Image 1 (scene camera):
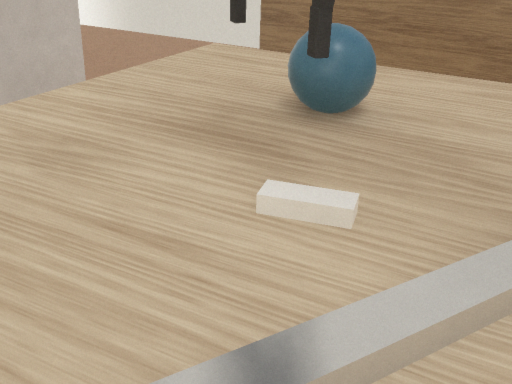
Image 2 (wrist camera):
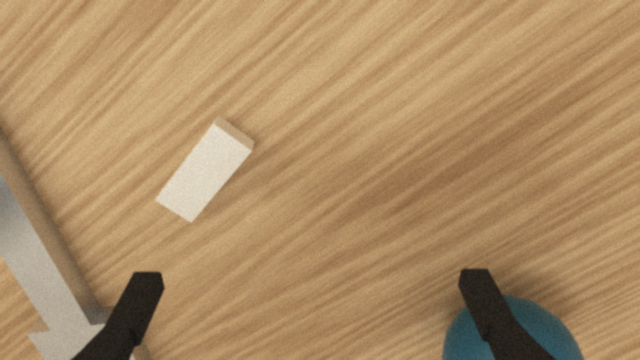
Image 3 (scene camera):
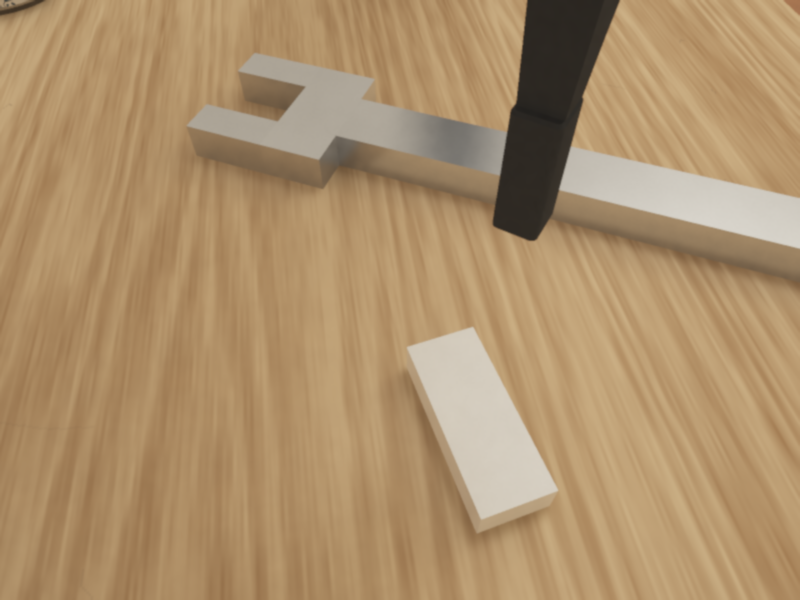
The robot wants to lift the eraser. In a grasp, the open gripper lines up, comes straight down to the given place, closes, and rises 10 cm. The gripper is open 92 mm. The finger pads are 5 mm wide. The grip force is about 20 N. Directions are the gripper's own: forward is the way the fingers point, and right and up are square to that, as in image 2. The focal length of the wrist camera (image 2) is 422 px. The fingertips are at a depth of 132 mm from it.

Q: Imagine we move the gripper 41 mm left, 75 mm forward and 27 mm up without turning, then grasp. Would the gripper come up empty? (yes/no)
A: yes
